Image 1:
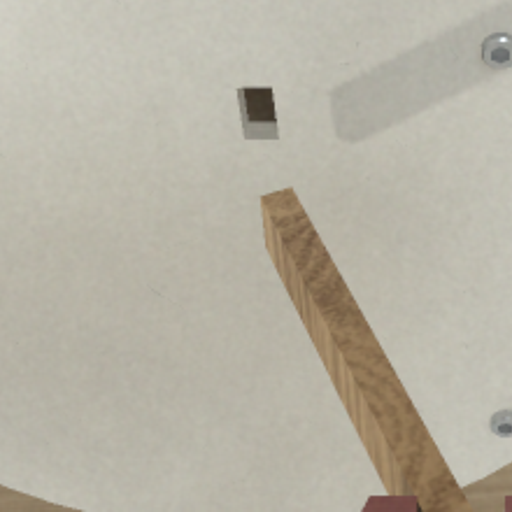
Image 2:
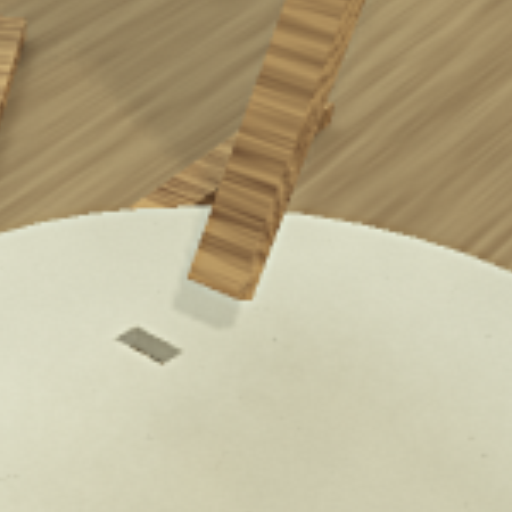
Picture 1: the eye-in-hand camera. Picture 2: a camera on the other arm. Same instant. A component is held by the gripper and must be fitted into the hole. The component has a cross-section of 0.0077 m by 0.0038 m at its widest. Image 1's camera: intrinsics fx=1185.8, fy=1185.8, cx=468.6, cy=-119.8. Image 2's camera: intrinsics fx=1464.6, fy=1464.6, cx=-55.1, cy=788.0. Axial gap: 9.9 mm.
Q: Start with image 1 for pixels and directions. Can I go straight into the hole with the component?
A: No. Tilt the component's back end 25° left and 11° away from the camera, pivoting on its tip. Move the component 4.8 mm left and 6.2 mm toward the camera. Then push it straight in.
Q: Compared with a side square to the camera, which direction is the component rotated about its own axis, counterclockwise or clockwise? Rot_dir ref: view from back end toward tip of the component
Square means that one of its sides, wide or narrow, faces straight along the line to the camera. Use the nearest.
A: clockwise
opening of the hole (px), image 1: [258, 113]
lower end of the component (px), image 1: [278, 217]
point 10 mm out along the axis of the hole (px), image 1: [244, 172]
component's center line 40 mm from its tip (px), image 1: [422, 490]
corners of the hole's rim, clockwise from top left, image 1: [236, 87], [272, 87], [279, 139], [244, 139]
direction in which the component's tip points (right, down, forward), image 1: [-0.45, -0.38, 0.81]
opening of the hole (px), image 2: [149, 345]
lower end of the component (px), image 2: [218, 289]
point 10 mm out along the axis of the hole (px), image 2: [158, 275]
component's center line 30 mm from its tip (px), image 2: [314, 28]
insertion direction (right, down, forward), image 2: [-0.01, 0.64, 0.77]
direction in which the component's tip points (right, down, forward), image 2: [-0.28, 0.84, 0.46]
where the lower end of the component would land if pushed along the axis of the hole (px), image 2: [207, 358]
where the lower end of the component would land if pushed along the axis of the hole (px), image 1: [289, 158]
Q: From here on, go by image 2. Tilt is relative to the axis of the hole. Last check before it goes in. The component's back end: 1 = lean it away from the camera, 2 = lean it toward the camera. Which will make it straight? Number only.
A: 2
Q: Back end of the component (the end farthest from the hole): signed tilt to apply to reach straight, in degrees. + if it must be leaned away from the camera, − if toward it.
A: -24°
